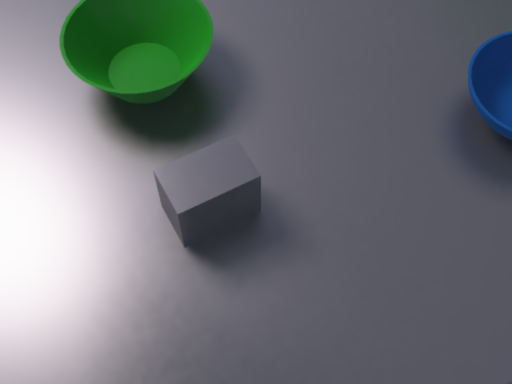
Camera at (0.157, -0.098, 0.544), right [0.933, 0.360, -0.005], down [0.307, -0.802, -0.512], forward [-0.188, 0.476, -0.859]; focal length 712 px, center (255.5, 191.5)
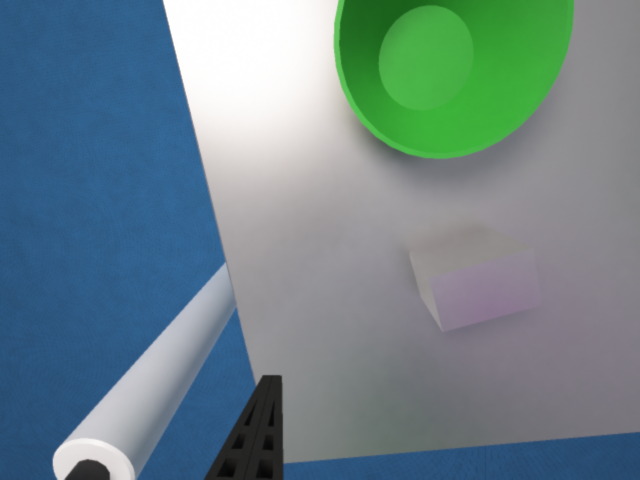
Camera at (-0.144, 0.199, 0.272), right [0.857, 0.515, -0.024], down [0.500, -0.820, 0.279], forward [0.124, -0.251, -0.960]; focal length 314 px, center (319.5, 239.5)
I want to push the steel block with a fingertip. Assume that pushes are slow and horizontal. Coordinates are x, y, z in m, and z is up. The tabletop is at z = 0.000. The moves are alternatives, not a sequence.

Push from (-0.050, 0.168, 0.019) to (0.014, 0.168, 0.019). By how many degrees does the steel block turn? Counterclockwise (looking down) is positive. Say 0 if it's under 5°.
35

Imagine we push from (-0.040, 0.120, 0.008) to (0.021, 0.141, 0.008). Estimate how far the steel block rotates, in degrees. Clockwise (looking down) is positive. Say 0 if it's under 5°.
-36

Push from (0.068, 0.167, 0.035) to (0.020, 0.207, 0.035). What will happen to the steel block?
It slides, and turns counterclockwise by about 45° (seen from above).

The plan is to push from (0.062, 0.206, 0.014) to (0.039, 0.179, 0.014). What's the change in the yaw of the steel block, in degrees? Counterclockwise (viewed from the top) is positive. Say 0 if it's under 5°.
-17

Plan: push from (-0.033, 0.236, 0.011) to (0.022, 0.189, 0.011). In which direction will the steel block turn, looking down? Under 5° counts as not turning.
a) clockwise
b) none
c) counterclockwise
a

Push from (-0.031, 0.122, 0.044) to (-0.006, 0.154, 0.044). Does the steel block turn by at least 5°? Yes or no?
No

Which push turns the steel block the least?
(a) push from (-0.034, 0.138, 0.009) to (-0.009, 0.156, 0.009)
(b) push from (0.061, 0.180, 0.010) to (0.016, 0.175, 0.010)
(a)

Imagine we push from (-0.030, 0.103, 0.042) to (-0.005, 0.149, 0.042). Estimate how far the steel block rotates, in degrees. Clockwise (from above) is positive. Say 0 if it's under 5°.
0

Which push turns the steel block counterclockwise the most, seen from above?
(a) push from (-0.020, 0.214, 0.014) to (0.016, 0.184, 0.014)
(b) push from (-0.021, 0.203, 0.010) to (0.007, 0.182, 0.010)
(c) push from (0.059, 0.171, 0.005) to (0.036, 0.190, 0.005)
(c)
